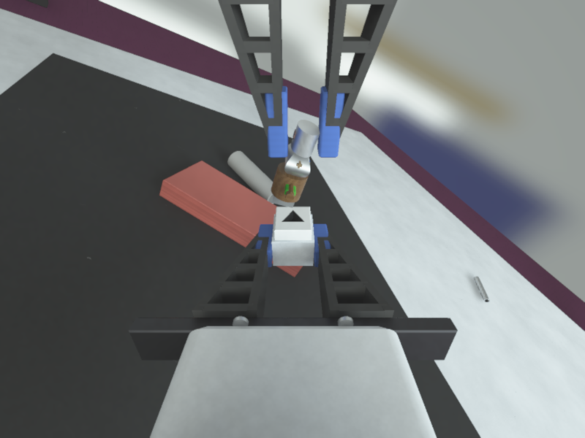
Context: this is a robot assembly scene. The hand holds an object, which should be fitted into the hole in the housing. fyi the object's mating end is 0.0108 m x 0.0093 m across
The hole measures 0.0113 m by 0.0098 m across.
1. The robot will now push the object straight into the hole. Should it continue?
No. Swing the object's back end 18° left, pivoting on its leading end. Move the object 5.5 mm right. Then guide it straight in.
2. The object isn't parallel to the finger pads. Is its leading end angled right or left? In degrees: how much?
18° left
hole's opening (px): (293, 217)
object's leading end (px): (282, 201)
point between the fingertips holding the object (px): (302, 152)
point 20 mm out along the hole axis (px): (293, 184)
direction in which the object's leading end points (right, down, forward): [-0.31, 0.76, 0.58]
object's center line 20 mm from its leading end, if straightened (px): (281, 165)
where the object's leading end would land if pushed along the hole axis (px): (282, 217)
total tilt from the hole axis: 18°
